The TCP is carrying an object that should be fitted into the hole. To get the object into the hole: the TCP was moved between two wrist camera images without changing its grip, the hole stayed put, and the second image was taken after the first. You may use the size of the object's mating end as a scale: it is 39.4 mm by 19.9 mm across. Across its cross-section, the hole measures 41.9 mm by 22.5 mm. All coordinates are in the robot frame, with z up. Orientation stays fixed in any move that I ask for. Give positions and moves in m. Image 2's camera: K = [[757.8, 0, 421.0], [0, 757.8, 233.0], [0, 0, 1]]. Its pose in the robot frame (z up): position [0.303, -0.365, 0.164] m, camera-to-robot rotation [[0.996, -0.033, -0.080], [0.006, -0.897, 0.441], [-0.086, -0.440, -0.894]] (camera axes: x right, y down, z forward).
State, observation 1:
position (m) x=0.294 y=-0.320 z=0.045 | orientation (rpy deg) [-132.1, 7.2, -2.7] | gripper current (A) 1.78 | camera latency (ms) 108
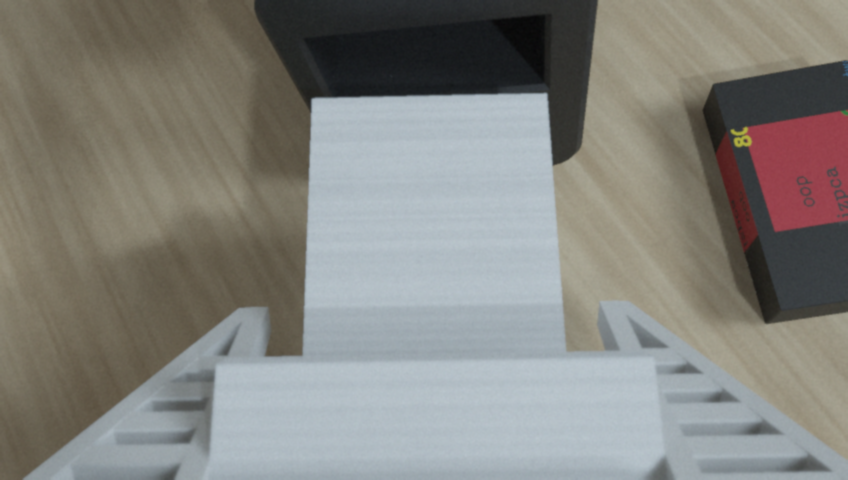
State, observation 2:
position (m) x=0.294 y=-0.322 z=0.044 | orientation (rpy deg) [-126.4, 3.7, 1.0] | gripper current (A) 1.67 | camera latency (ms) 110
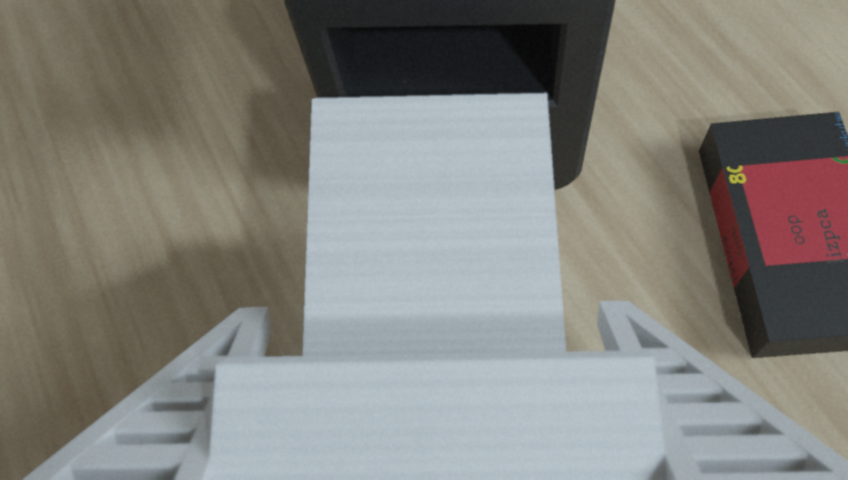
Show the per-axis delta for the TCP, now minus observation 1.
x=0.000 y=-0.002 z=-0.001
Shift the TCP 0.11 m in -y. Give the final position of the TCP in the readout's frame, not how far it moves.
x=0.294 y=-0.432 z=0.044
